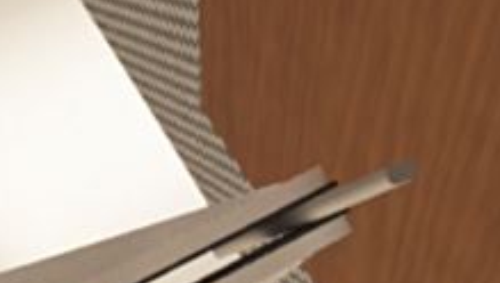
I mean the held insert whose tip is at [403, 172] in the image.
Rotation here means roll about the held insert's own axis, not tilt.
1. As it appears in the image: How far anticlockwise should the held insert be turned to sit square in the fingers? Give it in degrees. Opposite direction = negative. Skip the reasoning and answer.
7
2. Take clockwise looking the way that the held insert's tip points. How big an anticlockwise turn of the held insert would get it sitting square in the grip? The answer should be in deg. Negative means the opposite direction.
-7
